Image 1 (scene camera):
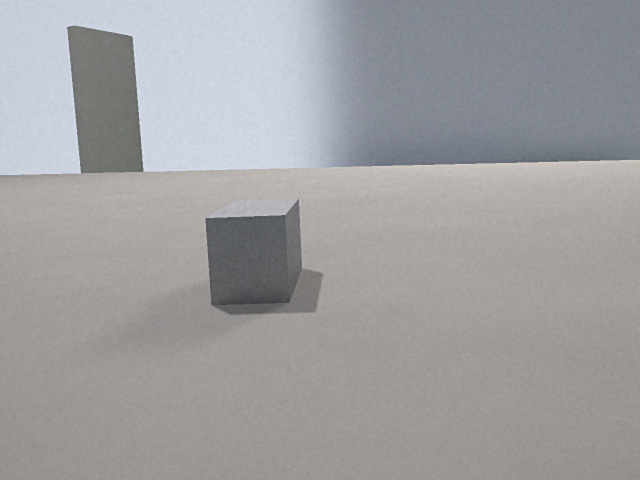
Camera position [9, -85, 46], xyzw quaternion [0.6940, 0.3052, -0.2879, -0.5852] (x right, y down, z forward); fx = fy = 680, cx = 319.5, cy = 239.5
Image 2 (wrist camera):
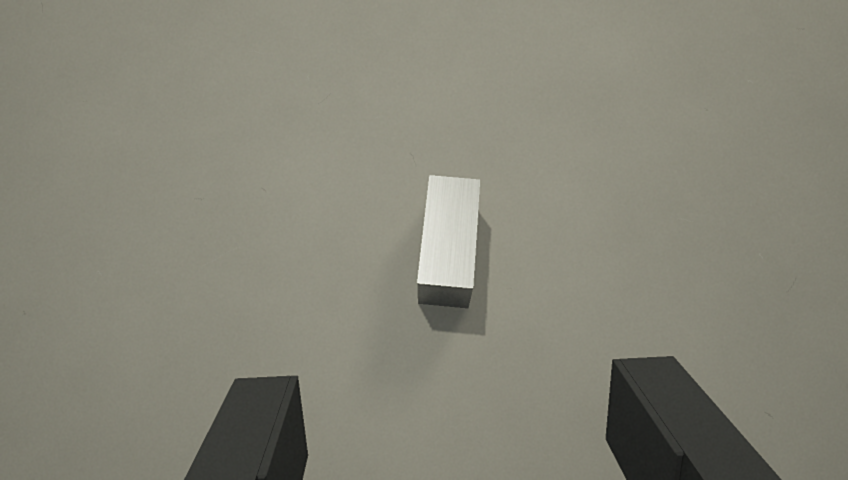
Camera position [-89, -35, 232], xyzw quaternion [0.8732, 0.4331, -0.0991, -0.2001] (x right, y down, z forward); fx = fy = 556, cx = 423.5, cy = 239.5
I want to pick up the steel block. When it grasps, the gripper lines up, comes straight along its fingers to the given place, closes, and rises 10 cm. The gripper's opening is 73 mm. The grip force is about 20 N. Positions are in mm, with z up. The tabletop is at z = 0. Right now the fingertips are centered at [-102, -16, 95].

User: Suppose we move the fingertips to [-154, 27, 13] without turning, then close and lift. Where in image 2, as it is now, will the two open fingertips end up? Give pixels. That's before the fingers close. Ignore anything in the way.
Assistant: [360, 278] and [532, 270]

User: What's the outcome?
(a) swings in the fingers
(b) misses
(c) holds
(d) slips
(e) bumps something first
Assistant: c
